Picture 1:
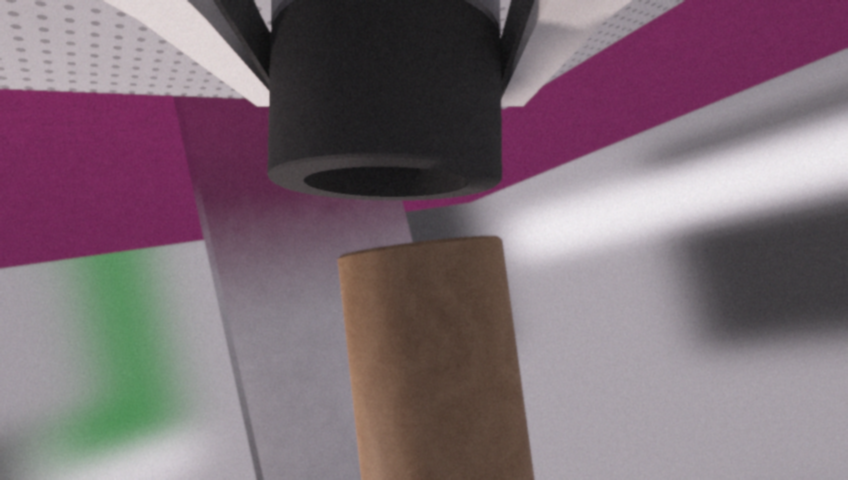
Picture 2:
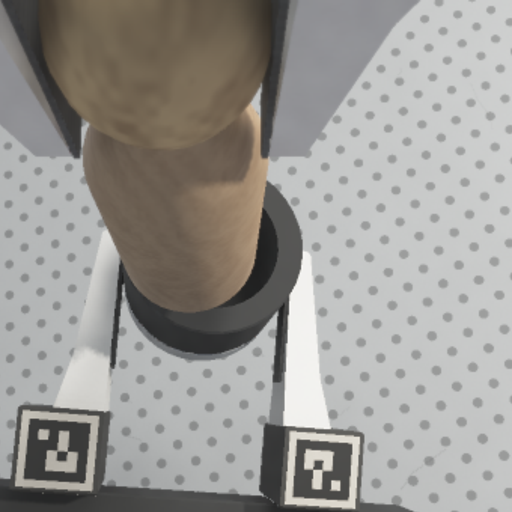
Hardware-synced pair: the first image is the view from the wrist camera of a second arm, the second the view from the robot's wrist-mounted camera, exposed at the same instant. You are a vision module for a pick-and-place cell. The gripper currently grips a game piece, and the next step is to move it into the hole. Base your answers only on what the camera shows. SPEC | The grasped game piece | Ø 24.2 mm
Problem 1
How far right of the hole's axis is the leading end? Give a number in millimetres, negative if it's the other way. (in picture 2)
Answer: -4.3
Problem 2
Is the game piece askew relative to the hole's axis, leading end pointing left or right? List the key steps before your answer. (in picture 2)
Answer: Leading end at (189, 248)
50 mm back along its center line: (167, 97)
If it were straight, that would be at (222, 98)
The difference has a component of 53.3 px left
At about 9.09 px/mm, that's 53.3 / 9.09 = 5.9 mm
Its rear end leans asin(5.9 / 50) = 7° that way, so its leading end points right
Answer: Right
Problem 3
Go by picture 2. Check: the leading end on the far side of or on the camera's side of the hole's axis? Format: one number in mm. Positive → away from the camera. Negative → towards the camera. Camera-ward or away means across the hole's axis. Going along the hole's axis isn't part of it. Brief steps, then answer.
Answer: Picture 2: leading end at (189, 248), hole at (214, 244)
Picture 1: leading end at (419, 246), hole at (387, 184)
Let g be the gap along the axis, d the offset away from picture 2's camera, and s the offset to the right in picture 2
s ≈ -4.3 mm
In picture 2 it looks -2.1 mm out along the axis: 0.35 g + 0.93 d + 0.04 s = -2.1
In picture 1 it looks 9.1 mm out along the axis: 0.98 g + 0.18 d - 0.02 s = 9.1
Solving: g = 10.3 mm, d = -5.9 mm
Answer: -5.9
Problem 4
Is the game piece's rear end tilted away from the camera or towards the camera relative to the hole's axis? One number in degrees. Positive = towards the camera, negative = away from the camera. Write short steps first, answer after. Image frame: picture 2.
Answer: If it were straight, the game piece would be seen about 20° from end-on
It's seen about 19° from end-on
Its rear end leans 20 - 19 = 1° towards the camera, so its leading end points away from the camera
Answer: 1
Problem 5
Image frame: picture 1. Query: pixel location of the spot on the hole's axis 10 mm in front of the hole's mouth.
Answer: (387, 246)
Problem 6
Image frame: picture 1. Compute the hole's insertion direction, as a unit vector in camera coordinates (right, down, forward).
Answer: [0.00, -1.00, 0.06]
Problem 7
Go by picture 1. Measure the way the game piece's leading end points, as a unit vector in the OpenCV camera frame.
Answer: [-0.12, -0.99, 0.07]
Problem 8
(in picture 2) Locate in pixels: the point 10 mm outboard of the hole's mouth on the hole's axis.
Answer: (219, 226)
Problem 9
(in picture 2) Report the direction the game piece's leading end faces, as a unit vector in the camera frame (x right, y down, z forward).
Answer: [-0.01, 0.17, 0.98]
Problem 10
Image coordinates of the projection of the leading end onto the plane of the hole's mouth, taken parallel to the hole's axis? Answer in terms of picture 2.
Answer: (185, 265)
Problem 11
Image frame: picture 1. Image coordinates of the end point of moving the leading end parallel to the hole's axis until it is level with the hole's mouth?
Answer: (419, 178)
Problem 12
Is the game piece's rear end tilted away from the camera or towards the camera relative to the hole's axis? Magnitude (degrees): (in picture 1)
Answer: Towards, 1 deg
